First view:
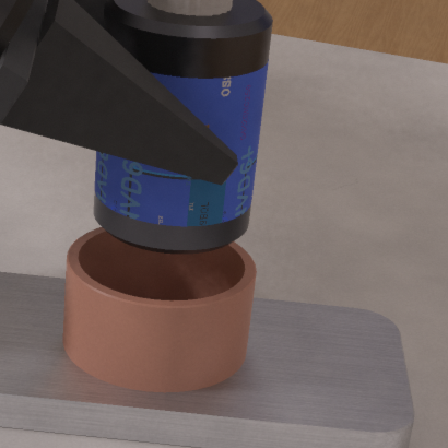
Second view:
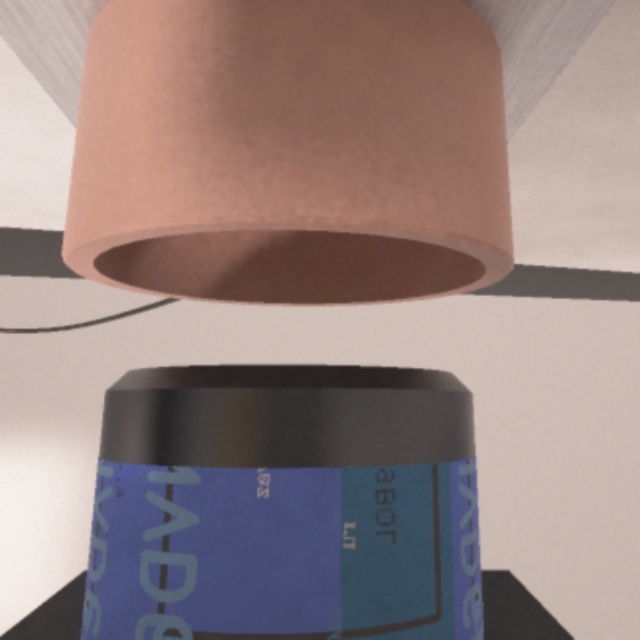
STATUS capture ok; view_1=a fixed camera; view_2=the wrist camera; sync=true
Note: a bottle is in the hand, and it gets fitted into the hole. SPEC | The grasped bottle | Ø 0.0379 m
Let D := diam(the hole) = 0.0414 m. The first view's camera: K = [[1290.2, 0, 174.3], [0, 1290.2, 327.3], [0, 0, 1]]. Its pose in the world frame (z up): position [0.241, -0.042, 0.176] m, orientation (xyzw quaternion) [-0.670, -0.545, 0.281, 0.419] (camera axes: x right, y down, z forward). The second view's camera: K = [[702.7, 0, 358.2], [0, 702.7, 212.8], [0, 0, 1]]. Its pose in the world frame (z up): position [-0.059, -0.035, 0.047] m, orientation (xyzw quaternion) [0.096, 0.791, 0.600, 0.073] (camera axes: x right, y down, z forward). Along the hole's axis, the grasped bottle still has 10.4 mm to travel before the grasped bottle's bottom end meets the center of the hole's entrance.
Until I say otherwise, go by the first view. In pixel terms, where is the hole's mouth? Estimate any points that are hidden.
(161, 260)

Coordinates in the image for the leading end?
(170, 222)

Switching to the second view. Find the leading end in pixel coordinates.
(293, 374)

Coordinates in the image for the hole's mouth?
(294, 276)

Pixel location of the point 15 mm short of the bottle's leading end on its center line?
(289, 525)

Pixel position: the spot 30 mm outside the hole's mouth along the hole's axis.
(286, 579)

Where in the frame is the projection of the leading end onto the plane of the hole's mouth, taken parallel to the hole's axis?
(295, 278)

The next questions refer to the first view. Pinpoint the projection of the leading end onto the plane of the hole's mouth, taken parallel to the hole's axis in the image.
(167, 260)

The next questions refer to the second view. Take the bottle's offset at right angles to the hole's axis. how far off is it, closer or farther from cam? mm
farther, 1.4 mm
